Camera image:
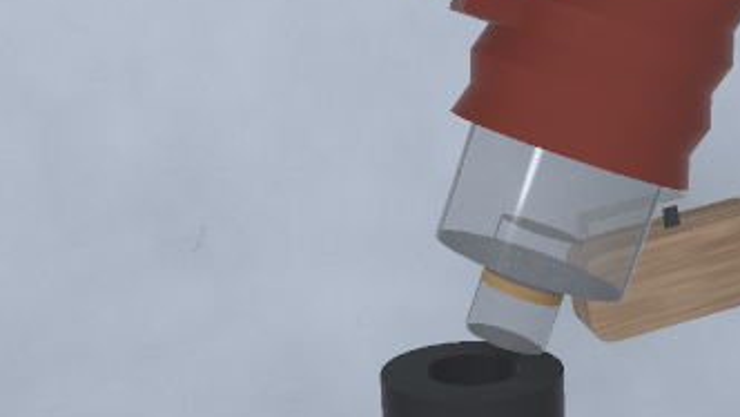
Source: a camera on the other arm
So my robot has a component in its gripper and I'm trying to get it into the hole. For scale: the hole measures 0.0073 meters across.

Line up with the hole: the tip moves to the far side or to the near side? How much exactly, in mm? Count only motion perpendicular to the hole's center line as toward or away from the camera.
3.7 mm to the near side

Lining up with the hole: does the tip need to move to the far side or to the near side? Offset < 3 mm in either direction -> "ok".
Near side

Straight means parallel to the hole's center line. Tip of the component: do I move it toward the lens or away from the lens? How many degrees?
Away from the lens, 3°

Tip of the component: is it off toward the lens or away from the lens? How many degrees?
Toward the lens, 3°

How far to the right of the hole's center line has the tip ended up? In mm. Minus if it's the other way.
2.6

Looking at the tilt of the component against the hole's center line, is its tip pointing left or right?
Left

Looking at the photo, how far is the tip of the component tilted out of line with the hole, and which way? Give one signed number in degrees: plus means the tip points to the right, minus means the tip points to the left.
-20°
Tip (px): (504, 338)
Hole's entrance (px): (472, 369)
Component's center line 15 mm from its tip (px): (565, 160)
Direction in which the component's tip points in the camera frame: [-0.31, 0.94, 0.15]
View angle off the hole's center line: 71°
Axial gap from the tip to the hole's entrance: 1.2 mm
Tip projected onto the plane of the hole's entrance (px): (504, 353)
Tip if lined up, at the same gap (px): (471, 353)
